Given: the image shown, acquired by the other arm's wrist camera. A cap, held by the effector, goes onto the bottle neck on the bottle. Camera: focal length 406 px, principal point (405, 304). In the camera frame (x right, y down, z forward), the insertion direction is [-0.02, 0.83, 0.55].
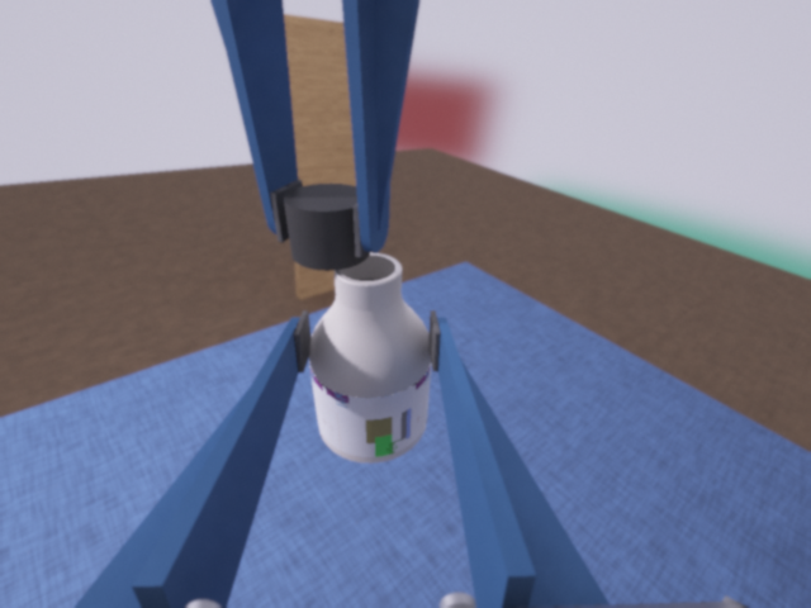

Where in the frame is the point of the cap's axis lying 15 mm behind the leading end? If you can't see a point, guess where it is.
(328, 213)
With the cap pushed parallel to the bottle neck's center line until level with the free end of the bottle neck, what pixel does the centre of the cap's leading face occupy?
(332, 257)
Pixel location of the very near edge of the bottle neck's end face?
(370, 283)
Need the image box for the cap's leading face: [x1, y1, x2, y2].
[292, 236, 370, 271]
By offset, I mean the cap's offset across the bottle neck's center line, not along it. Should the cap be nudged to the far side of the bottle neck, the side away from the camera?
No
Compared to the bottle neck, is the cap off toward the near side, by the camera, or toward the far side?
Toward the far side, 9 mm.
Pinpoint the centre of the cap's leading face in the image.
(331, 252)
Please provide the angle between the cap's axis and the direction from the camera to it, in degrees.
64
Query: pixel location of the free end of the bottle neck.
(368, 267)
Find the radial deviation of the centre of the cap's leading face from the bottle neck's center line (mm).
16
